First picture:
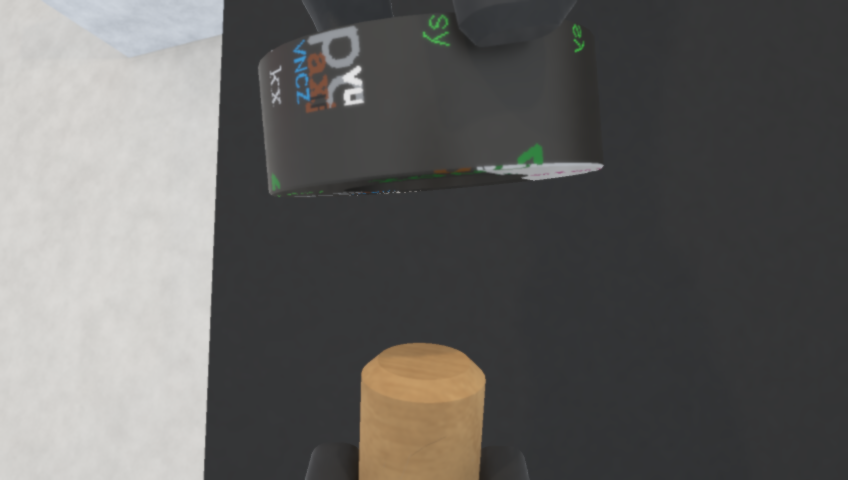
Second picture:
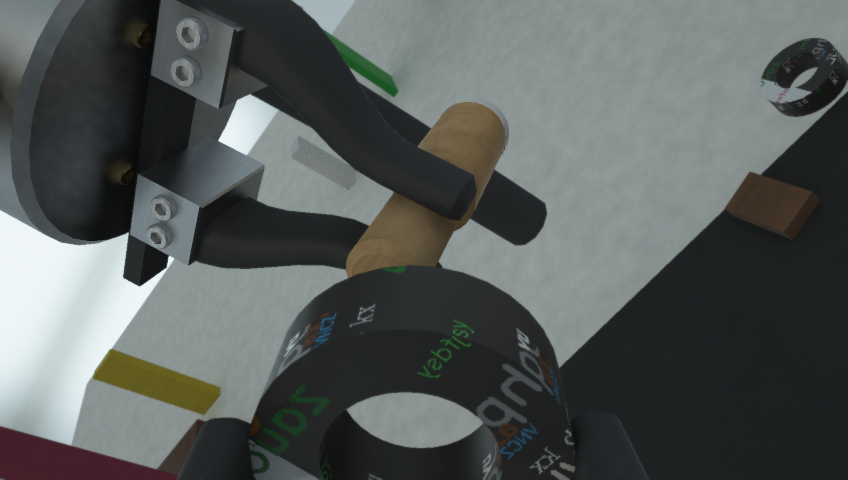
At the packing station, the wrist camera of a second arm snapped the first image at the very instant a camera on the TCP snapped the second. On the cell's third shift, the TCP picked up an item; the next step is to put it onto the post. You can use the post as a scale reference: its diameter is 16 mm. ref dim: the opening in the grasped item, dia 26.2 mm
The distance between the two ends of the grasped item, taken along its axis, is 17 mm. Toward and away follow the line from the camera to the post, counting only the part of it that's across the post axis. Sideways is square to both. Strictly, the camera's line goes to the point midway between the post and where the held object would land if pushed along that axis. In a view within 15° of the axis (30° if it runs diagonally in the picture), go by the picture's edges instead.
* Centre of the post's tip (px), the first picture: (424, 360)
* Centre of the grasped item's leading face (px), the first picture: (435, 183)
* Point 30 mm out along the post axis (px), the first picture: (435, 125)
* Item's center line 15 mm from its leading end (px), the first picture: (427, 77)
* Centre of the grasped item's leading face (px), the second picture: (417, 387)
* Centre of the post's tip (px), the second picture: (381, 280)
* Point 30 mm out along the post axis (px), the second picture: (318, 383)
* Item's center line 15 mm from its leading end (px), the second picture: (411, 453)
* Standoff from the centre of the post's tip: 20.9 mm
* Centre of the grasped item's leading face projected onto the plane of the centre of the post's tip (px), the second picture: (448, 315)
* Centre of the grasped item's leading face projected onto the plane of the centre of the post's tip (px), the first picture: (429, 322)
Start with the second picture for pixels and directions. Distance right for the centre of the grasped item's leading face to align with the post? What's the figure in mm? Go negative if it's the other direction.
-14.4
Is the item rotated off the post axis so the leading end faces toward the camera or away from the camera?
Away
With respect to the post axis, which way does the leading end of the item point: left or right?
Left
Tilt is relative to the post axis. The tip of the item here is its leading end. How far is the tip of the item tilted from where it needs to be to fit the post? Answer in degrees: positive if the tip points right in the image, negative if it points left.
-11°
